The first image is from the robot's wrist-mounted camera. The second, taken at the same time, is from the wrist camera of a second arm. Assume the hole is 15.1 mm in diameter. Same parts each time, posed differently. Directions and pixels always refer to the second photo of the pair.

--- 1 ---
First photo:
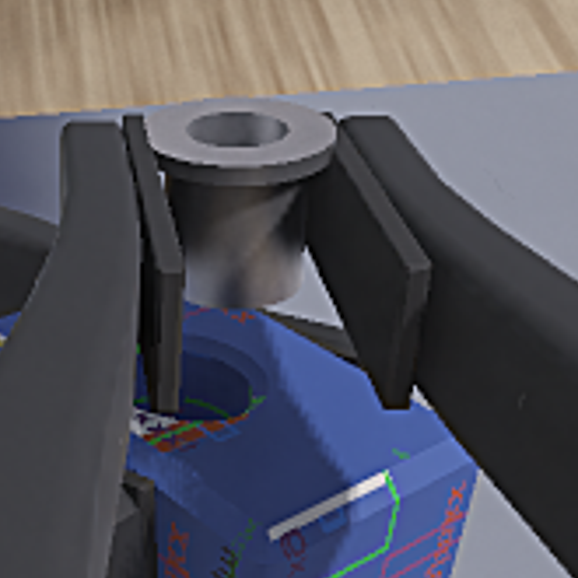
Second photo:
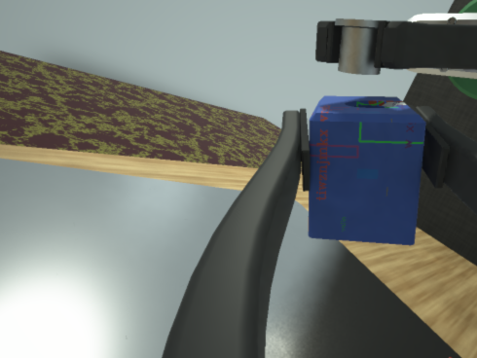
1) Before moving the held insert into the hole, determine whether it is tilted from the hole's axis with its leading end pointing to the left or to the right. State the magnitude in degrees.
left, 5 deg

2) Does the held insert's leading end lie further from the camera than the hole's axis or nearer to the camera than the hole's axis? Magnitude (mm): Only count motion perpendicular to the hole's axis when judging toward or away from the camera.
further, 0.4 mm

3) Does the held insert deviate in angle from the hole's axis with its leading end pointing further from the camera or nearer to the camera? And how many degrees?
further, 3 deg

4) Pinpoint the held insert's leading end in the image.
[358, 71]

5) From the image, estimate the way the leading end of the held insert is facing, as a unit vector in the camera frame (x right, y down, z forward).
[-0.06, 0.94, 0.33]

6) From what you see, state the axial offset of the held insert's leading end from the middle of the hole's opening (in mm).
11.0 mm

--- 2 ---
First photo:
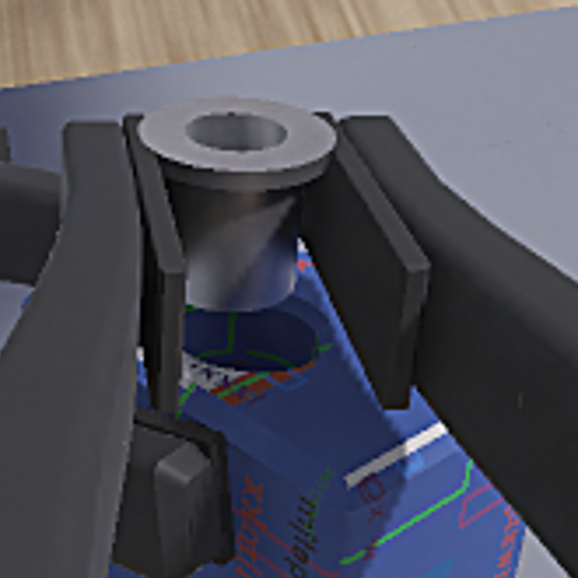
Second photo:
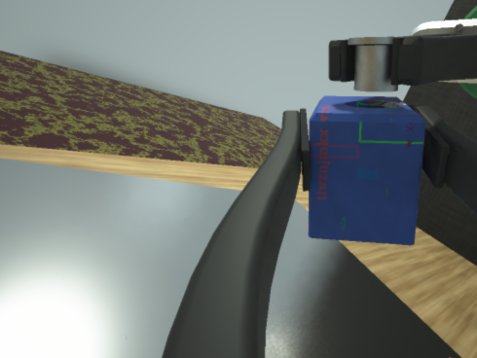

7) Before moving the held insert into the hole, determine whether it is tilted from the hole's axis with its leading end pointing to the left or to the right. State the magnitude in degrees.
0 deg

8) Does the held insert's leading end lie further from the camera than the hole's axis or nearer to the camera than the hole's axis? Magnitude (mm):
nearer, 2.6 mm

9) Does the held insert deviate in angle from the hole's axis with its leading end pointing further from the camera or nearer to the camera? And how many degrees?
0 deg

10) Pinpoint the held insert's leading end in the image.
[375, 89]

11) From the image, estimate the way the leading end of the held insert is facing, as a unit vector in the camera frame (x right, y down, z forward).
[0.01, 0.97, 0.26]

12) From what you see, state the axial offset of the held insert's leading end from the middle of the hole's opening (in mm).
5.2 mm

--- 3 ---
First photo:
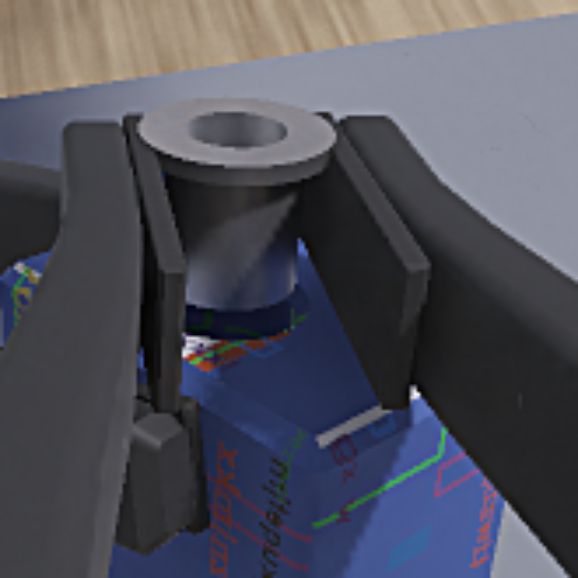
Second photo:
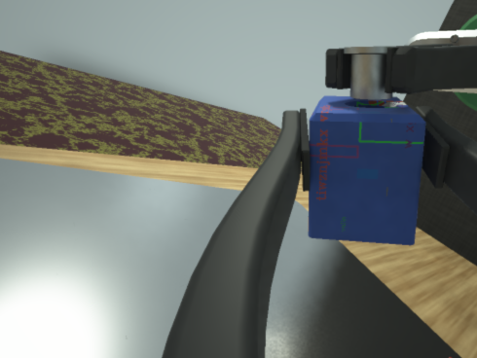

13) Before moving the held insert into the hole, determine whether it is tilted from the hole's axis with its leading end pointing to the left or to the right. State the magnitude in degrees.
0 deg

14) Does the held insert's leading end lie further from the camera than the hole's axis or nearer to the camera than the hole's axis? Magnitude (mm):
0.0 mm

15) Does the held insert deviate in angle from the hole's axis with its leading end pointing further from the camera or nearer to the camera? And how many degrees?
0 deg

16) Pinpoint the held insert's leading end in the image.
[371, 96]

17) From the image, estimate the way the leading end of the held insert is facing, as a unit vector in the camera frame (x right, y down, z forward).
[0.01, 0.97, 0.25]

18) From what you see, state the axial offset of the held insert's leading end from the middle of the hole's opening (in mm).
2.5 mm
